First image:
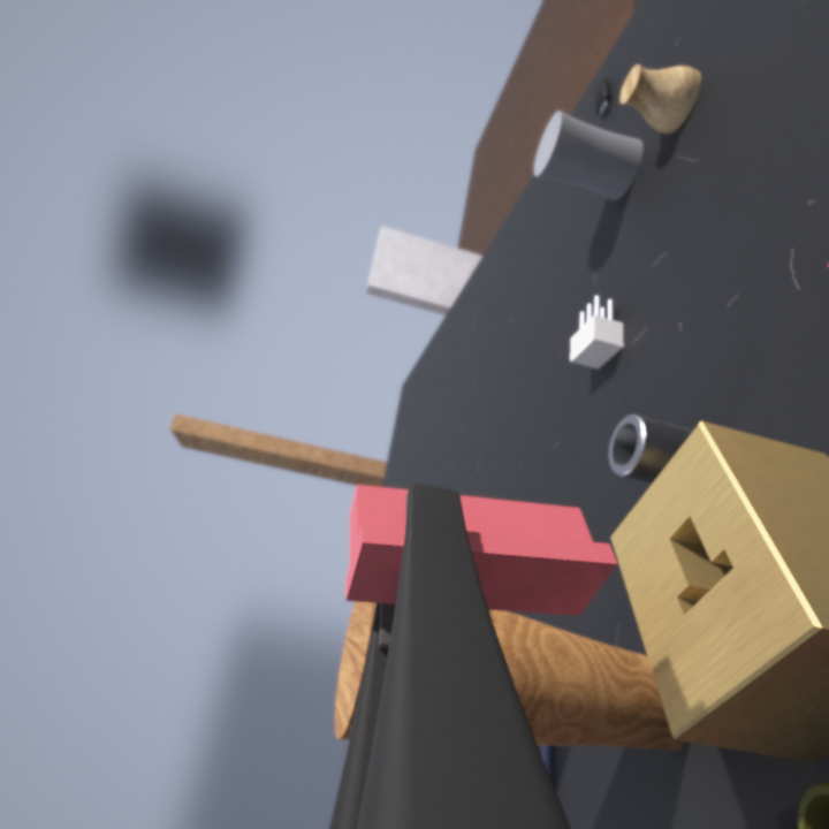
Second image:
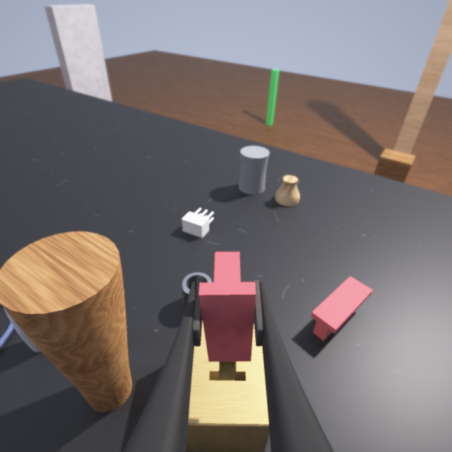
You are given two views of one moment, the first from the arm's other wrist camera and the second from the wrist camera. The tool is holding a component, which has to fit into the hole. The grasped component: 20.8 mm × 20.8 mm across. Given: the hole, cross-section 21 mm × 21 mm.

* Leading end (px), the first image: (583, 554)
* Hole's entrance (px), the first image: (692, 558)
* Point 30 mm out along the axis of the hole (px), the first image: (588, 535)
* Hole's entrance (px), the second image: (227, 363)
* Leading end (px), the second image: (229, 341)
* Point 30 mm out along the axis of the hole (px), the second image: (229, 333)
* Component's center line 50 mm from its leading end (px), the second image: (227, 282)
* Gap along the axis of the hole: 32.9 mm
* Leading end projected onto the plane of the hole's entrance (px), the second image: (227, 374)
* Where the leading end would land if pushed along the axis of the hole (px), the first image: (702, 579)
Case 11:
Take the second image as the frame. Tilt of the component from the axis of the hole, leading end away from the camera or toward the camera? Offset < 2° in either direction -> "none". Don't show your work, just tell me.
Away
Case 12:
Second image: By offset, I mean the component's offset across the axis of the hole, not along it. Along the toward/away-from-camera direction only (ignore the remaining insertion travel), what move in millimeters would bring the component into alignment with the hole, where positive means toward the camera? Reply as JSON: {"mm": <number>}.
{"mm": -6.6}
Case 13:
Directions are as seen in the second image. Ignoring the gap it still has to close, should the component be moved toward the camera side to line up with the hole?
No
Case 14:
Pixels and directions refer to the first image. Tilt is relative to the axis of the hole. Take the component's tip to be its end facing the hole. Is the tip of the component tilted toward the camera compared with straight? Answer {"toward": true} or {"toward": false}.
{"toward": false}
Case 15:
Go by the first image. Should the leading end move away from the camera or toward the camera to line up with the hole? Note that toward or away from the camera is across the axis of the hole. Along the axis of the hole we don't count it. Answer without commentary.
Away
